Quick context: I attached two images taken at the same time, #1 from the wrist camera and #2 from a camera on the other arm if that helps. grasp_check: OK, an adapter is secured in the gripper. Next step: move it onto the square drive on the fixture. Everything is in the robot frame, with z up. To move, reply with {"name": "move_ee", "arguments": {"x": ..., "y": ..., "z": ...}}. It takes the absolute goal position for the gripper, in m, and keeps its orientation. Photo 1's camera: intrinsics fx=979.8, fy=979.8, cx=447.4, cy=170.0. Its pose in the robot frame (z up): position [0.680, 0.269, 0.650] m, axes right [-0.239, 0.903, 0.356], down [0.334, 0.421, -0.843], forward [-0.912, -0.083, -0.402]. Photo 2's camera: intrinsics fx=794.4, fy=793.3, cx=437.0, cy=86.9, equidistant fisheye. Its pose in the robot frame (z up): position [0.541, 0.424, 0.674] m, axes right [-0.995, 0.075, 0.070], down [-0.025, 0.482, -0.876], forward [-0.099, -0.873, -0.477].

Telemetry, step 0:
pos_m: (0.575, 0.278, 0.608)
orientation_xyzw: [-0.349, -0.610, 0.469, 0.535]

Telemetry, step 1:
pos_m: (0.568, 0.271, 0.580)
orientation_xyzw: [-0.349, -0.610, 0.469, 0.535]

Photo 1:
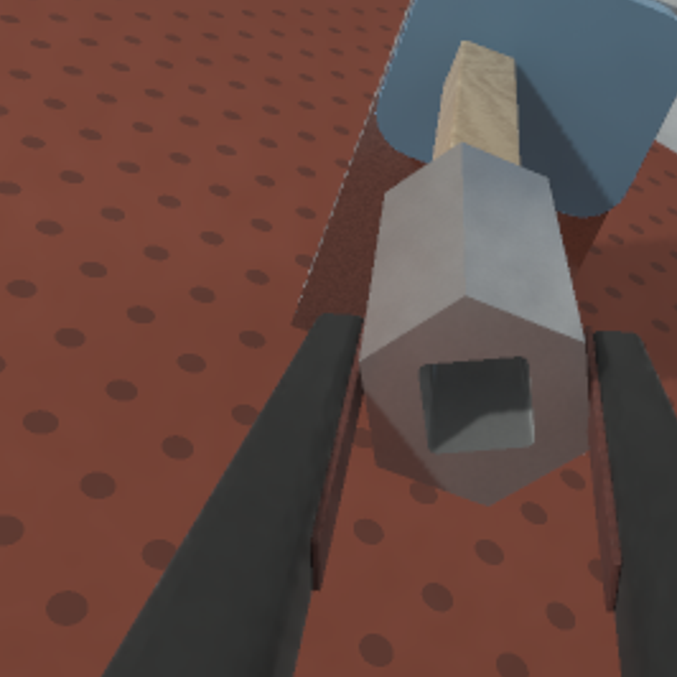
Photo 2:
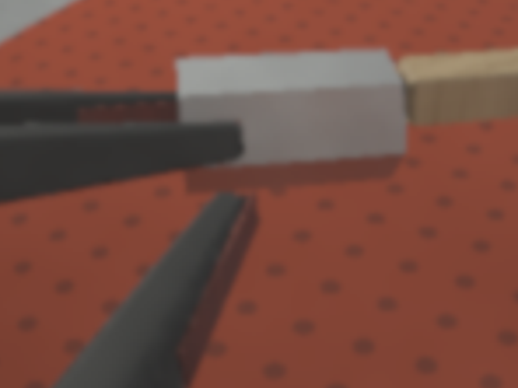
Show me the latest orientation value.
[-0.349, -0.610, 0.469, 0.535]
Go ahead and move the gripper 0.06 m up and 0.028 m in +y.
{"name": "move_ee", "arguments": {"x": 0.568, "y": 0.299, "z": 0.640}}
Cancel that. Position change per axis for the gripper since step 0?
(-0.007, -0.007, -0.028)
